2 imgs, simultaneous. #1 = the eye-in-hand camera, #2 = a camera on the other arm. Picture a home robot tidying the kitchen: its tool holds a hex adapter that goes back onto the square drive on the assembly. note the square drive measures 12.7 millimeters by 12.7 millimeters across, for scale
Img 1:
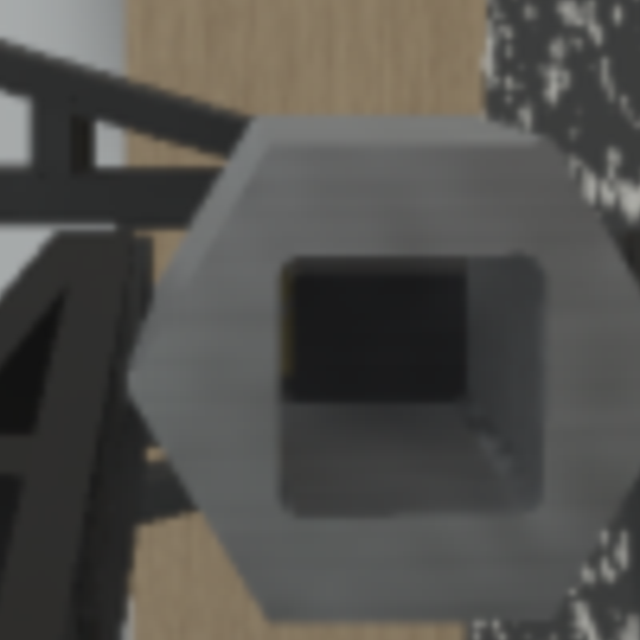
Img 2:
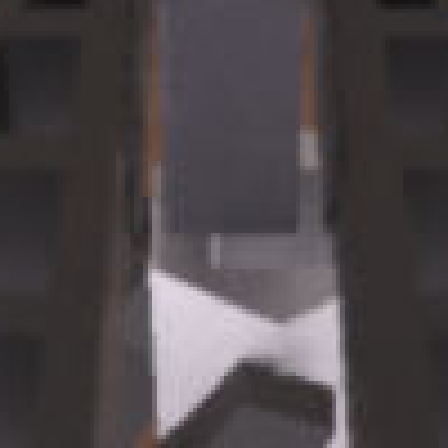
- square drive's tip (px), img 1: x=388, y=367
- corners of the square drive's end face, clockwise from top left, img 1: x=290, y=271, x=486, y=270, x=486, y=461, x=290, y=463
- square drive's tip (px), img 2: x=229, y=188
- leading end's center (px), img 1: x=365, y=303
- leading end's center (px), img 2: x=276, y=216
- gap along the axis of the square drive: 2.6 mm
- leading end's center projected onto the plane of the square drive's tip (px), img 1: x=363, y=298
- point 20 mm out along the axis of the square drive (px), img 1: x=401, y=415

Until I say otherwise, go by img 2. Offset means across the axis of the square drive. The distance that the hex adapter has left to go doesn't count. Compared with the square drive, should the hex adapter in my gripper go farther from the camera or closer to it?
It should go farther from the camera.

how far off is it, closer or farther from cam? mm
closer, 1.5 mm

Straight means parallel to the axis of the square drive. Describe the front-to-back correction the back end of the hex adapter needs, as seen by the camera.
Leaning toward the camera

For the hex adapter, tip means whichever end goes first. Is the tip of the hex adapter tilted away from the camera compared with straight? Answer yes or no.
no
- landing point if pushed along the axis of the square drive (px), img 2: x=277, y=199
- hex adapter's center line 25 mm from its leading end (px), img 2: x=272, y=358
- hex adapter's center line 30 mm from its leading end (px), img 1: x=401, y=367
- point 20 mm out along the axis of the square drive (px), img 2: x=229, y=311
